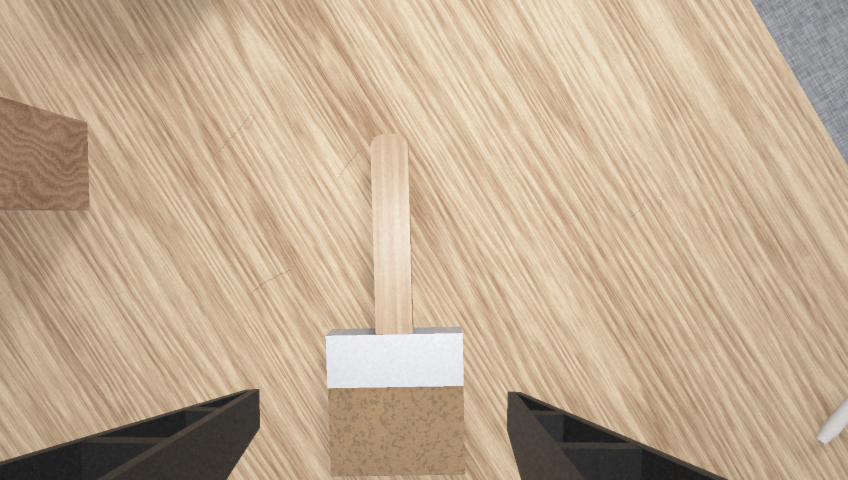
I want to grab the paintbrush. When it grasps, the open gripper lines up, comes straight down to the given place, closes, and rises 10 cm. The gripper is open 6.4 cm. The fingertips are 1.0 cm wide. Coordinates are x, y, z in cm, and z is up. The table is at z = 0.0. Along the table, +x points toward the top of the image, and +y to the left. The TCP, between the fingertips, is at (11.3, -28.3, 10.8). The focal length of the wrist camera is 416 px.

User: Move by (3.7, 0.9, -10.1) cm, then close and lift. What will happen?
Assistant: It's held firmly, and lifts cleanly.
